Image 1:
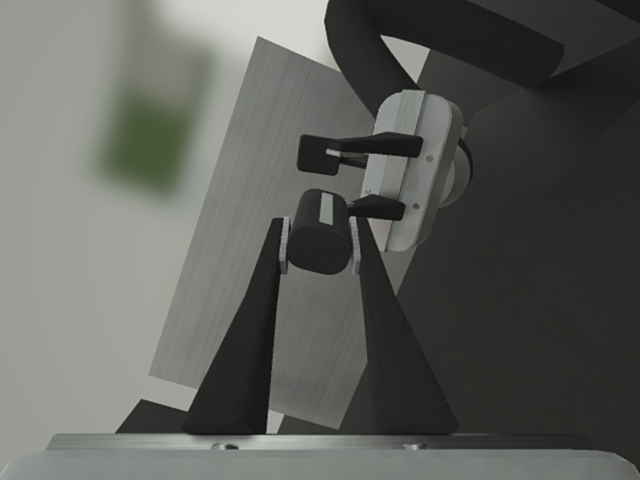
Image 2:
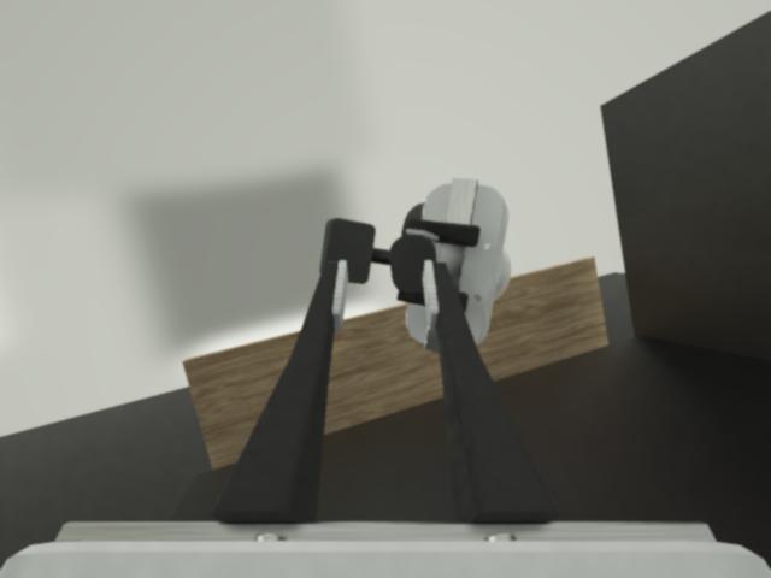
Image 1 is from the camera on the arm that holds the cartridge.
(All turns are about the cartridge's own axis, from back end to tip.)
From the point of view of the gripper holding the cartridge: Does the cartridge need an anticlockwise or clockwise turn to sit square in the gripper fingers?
Anticlockwise
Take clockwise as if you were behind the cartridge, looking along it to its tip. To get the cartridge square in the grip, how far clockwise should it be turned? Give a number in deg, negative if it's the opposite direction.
-15
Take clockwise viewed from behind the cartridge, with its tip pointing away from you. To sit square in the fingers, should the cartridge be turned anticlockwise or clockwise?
Anticlockwise
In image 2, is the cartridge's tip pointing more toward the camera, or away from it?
Toward
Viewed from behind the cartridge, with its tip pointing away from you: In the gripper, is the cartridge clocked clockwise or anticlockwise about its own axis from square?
Clockwise
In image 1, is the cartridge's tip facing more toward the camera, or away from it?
Away
